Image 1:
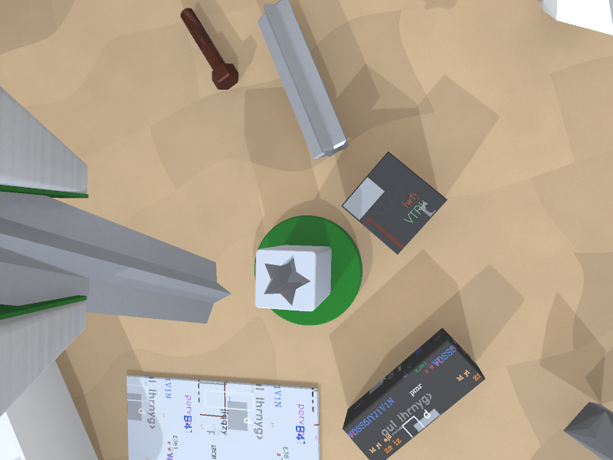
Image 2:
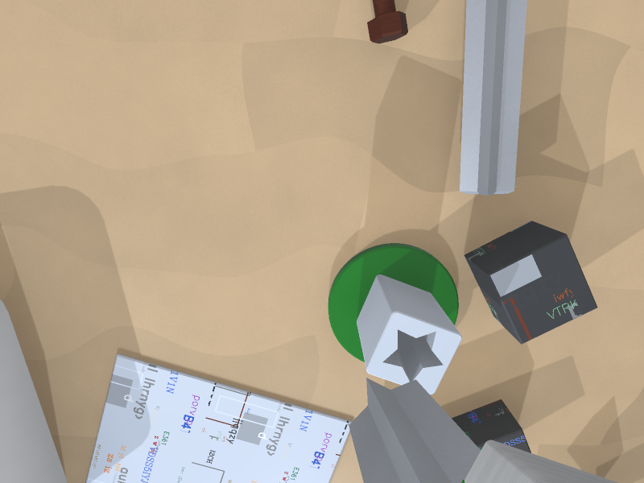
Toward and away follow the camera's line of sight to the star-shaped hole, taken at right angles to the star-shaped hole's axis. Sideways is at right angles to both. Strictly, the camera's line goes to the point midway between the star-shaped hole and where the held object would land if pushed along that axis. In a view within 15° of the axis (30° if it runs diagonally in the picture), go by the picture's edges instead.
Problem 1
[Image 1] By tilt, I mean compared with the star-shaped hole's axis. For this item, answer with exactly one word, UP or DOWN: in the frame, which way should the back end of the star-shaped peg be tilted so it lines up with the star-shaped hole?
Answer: DOWN
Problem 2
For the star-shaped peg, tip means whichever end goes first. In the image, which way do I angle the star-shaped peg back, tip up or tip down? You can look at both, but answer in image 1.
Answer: Tip up
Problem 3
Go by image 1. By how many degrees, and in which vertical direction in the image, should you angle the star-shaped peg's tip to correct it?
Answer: 15.9° up
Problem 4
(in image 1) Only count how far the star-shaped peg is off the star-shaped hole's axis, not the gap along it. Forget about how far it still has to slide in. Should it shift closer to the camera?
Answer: Yes
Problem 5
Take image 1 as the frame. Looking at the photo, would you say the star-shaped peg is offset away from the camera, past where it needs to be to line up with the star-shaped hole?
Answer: Yes
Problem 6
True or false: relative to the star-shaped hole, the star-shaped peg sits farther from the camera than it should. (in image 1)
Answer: True
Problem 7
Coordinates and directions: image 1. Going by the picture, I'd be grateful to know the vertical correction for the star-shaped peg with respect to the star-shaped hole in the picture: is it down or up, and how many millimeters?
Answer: Down, 6.5 mm
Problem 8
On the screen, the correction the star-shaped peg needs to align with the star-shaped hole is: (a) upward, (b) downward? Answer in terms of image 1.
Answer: (b) downward
